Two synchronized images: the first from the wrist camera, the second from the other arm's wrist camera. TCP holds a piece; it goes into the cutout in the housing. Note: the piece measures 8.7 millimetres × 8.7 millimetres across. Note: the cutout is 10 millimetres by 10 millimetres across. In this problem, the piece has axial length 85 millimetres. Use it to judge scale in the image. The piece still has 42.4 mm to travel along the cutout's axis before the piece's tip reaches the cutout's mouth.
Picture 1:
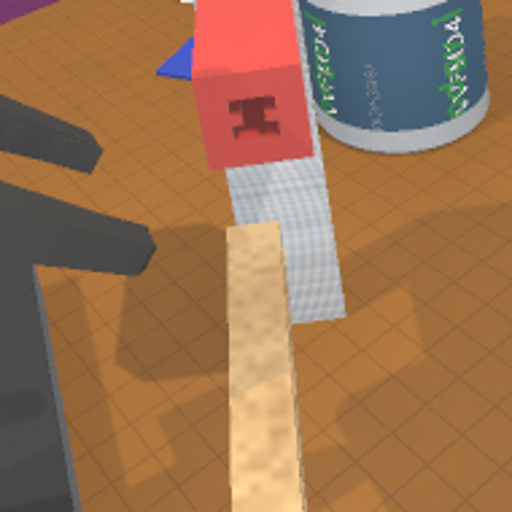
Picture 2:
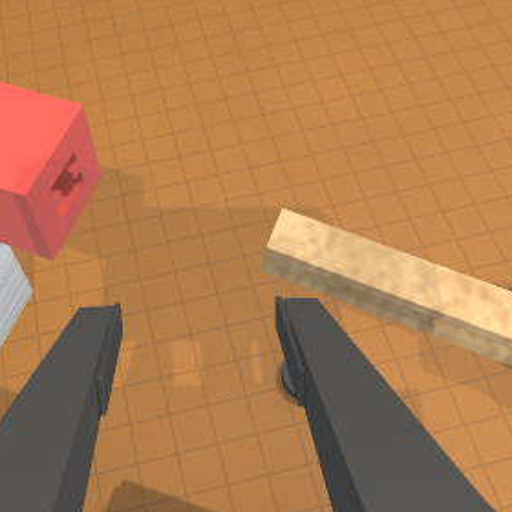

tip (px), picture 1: x=256, y=242
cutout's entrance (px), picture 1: x=253, y=118
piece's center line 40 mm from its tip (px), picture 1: x=268, y=475
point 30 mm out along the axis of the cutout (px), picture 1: x=257, y=210
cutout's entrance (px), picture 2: x=67, y=185
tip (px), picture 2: x=270, y=239
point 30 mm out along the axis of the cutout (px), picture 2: x=208, y=228
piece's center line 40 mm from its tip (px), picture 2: x=487, y=320
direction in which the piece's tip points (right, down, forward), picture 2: [-0.93, -0.35, 0.14]
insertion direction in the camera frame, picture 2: [-0.93, -0.29, 0.23]
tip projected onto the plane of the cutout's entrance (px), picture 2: x=64, y=176
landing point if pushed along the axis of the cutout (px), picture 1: x=251, y=106
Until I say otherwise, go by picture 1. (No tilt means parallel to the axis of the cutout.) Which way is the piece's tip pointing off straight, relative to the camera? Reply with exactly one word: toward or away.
toward
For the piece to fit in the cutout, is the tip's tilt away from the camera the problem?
No
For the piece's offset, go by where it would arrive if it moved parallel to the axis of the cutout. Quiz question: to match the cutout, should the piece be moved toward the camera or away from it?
Away from it
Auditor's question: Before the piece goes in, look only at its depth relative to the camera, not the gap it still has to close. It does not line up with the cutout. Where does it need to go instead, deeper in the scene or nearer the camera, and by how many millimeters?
Deeper in the scene, 3 mm
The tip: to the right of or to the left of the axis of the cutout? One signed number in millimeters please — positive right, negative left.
0
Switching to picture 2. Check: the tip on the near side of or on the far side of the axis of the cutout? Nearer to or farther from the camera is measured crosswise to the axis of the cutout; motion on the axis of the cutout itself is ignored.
near side
